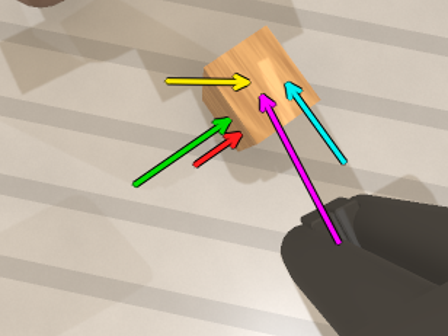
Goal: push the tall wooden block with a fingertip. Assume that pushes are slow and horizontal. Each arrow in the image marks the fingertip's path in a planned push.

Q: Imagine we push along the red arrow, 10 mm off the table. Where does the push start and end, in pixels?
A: From (195, 164) to (239, 134)

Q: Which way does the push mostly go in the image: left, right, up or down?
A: right

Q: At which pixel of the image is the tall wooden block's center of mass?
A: (249, 99)

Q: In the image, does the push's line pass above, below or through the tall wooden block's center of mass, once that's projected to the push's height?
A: Below it

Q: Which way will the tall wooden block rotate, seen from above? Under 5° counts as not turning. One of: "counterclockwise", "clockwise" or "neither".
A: counterclockwise
